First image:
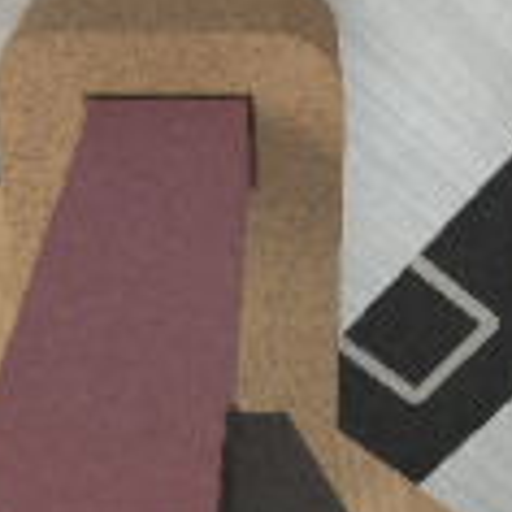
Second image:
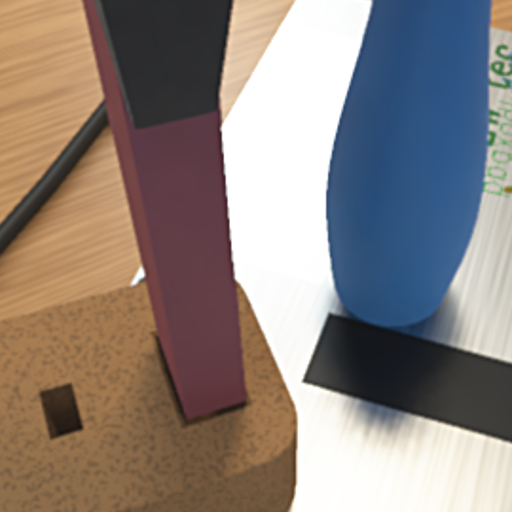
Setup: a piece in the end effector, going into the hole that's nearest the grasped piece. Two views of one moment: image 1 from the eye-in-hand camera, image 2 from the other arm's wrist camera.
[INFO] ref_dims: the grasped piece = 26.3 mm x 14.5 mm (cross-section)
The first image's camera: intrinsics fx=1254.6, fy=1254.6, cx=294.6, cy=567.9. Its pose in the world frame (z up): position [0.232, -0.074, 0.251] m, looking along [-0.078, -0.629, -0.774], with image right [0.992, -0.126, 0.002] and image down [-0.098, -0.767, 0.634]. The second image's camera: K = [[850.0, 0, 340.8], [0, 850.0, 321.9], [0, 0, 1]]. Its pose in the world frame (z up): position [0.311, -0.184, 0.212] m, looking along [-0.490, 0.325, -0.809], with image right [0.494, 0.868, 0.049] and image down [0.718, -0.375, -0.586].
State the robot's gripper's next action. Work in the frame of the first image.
It's lined up and straight, so guide it straight in.

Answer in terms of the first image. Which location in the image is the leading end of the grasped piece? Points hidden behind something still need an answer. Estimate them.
[172, 143]

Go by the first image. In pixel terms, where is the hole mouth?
[172, 142]

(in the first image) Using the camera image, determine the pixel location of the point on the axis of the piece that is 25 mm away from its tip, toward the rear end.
[160, 203]

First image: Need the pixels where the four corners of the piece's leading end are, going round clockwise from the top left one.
[91, 100], [247, 100], [249, 183], [100, 183]

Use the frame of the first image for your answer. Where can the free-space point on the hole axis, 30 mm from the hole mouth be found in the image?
[158, 214]

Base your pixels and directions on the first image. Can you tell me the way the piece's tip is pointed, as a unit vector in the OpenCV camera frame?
[0.00, -0.64, 0.77]

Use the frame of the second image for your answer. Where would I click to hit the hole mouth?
[199, 368]

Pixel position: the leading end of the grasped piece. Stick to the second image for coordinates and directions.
[200, 365]

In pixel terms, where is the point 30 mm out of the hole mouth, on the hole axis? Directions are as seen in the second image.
[187, 292]

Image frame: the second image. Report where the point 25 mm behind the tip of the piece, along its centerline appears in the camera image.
[190, 303]

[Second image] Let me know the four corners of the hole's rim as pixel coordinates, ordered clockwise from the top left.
[153, 334], [213, 316], [248, 403], [184, 424]

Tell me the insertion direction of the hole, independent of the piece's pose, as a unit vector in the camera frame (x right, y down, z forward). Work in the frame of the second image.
[-0.05, 0.59, 0.81]

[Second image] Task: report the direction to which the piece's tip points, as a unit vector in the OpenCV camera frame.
[-0.05, 0.58, 0.81]

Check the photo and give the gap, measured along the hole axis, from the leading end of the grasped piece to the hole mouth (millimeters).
1.1 mm

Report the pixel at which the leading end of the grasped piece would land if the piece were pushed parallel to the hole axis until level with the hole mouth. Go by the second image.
[201, 367]

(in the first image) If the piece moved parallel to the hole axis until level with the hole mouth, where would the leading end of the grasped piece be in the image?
[172, 140]
